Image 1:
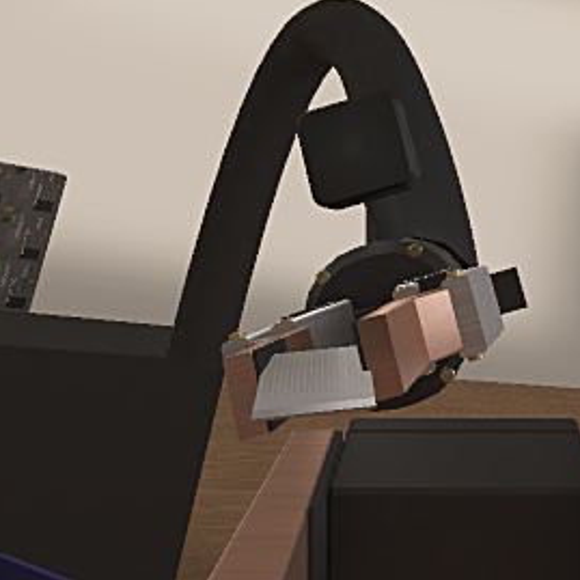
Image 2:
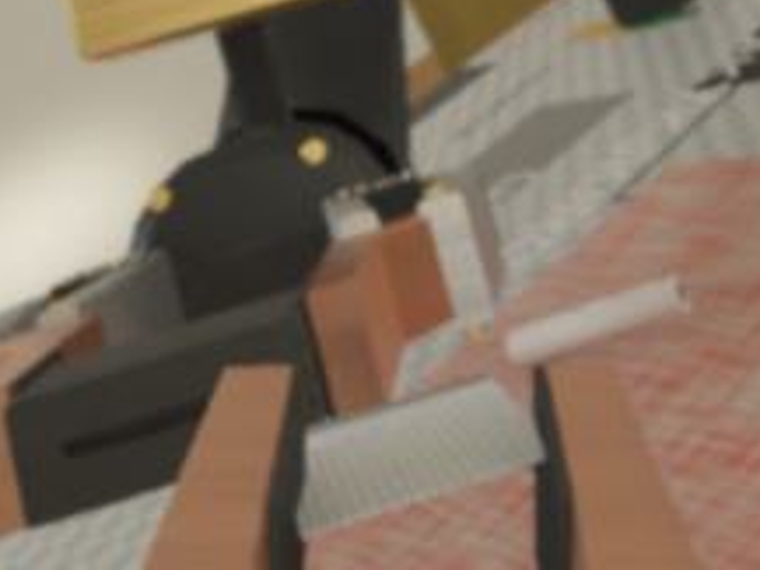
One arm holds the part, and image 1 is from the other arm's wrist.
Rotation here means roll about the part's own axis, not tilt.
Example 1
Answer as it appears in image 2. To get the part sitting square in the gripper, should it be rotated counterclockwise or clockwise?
clockwise
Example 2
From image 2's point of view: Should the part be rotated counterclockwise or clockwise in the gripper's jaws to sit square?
clockwise
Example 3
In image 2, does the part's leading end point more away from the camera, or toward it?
away
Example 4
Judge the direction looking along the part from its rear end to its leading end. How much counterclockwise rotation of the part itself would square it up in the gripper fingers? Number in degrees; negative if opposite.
-13.5
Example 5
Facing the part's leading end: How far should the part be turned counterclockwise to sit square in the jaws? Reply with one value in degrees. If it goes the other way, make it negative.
13.5
